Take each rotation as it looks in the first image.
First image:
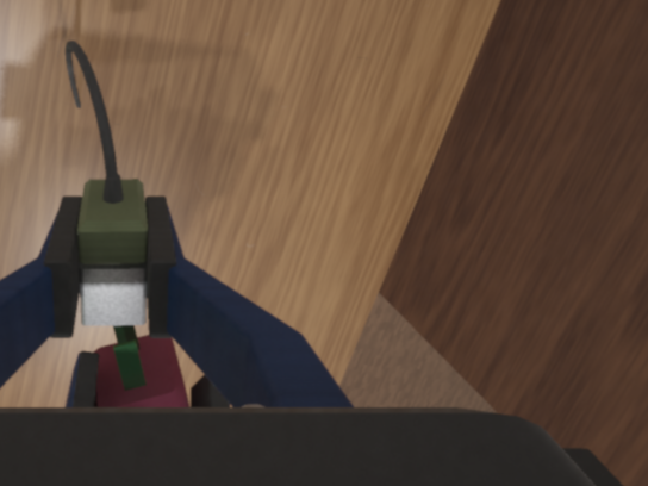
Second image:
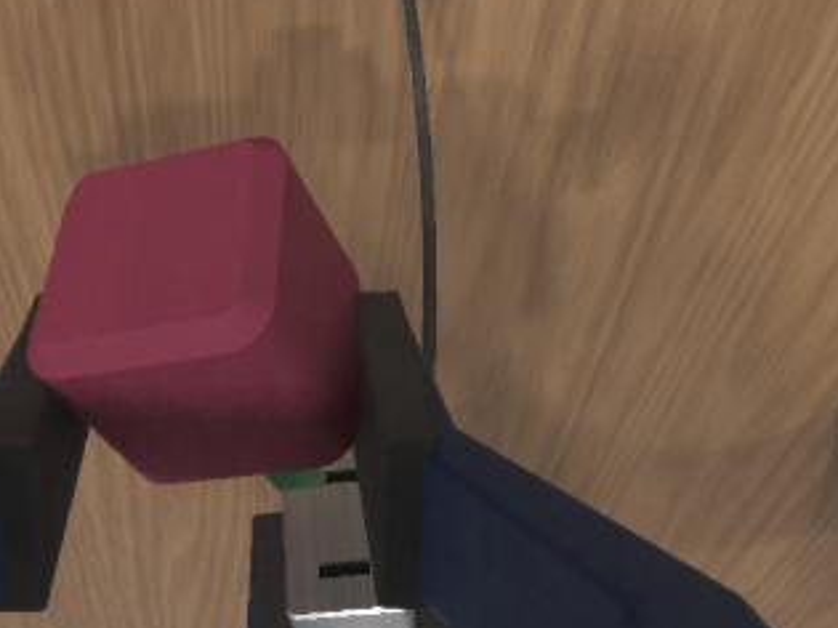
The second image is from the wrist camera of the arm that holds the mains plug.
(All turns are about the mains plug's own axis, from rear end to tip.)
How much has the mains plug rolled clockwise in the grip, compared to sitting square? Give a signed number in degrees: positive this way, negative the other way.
-6

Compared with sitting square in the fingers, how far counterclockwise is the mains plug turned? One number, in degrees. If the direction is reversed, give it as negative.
6

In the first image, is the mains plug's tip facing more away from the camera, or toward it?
toward
